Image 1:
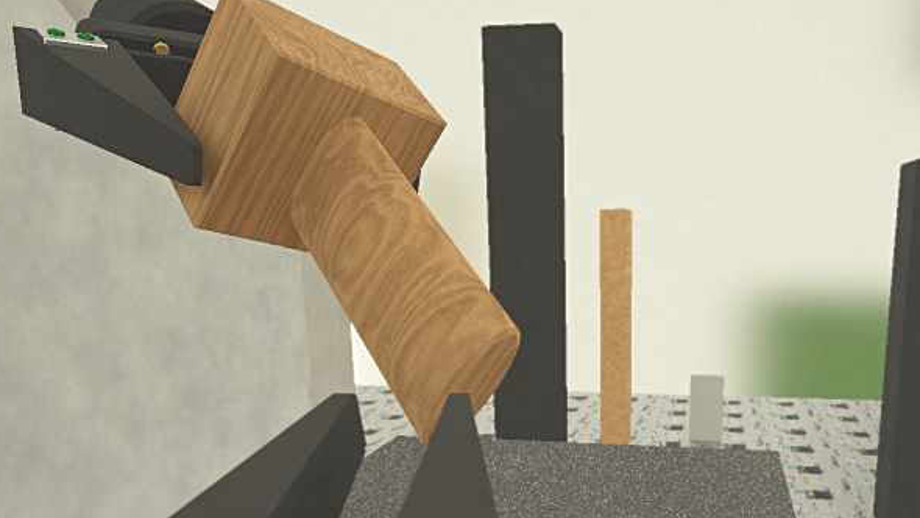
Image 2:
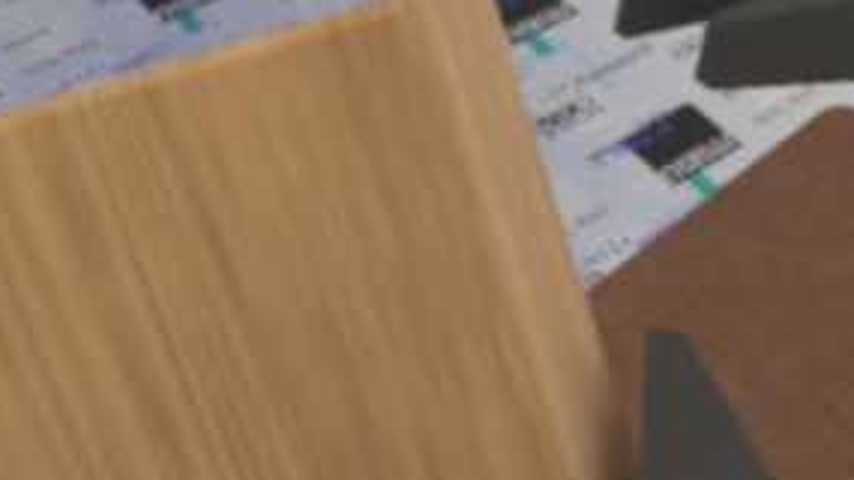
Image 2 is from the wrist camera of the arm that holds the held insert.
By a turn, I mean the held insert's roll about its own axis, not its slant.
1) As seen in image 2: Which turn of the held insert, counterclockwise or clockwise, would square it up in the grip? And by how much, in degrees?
Clockwise, 16 degrees
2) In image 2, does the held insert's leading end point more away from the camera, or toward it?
Away
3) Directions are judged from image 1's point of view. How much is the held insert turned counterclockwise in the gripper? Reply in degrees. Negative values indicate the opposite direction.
-16
